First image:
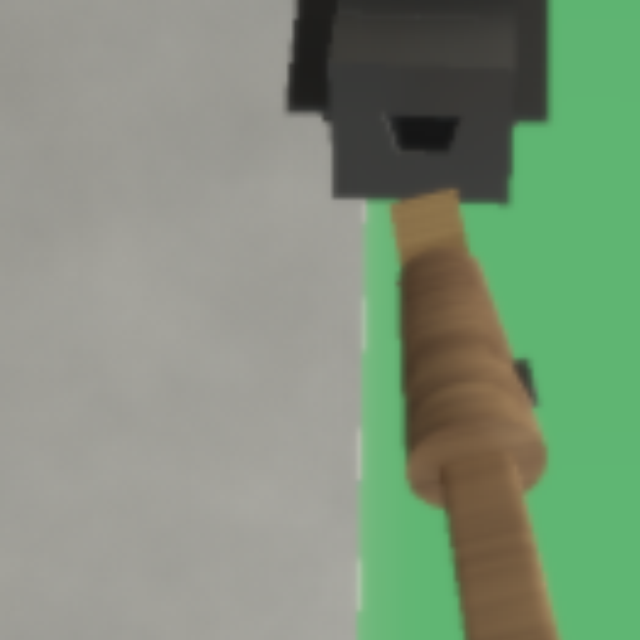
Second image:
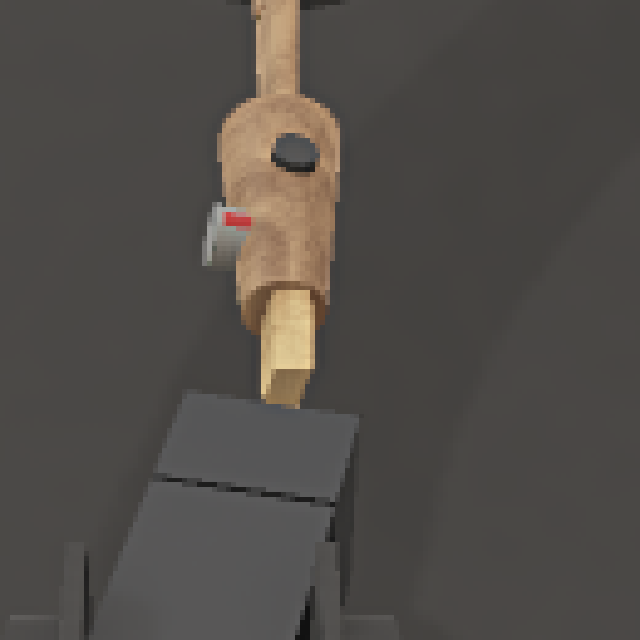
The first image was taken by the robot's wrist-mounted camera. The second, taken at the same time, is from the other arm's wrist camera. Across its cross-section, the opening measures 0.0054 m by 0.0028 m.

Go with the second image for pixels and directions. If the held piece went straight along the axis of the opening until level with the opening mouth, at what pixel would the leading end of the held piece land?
(256, 477)

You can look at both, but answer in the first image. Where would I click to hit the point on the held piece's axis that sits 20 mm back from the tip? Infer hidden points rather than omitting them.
(465, 407)

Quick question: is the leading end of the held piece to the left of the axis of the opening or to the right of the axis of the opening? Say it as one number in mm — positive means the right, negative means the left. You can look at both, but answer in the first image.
0.7

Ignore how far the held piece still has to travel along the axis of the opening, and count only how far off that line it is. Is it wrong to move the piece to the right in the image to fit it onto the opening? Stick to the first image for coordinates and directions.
Yes

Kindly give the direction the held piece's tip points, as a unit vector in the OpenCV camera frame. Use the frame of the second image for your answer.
[0.00, 0.79, -0.61]

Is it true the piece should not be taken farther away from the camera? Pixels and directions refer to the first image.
Yes

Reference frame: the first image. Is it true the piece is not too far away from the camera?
No

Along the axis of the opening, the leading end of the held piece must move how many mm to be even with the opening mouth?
9.7 mm

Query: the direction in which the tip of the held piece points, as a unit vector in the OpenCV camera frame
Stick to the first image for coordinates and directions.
[-0.18, -0.83, 0.53]

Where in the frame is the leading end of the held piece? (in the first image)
(425, 209)

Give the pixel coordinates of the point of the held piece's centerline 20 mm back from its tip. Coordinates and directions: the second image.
(280, 191)

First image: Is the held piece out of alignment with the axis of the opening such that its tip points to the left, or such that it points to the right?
Left

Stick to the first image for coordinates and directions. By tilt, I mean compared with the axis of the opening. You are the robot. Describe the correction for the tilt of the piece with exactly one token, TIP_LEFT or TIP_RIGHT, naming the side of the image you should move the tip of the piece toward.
TIP_RIGHT

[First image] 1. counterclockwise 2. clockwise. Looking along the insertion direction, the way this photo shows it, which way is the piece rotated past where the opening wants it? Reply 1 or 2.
1

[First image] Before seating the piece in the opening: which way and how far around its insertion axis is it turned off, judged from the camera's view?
counterclockwise 13.1°

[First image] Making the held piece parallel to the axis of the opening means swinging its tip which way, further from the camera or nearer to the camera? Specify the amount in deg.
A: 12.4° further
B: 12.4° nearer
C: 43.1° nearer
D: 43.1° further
A

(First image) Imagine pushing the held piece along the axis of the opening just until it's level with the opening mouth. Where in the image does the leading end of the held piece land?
(430, 147)

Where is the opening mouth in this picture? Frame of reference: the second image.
(270, 487)

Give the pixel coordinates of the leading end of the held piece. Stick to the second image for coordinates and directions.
(286, 388)

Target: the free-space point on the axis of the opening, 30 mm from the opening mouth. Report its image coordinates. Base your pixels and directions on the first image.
(405, 345)

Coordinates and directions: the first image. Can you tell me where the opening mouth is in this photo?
(421, 135)
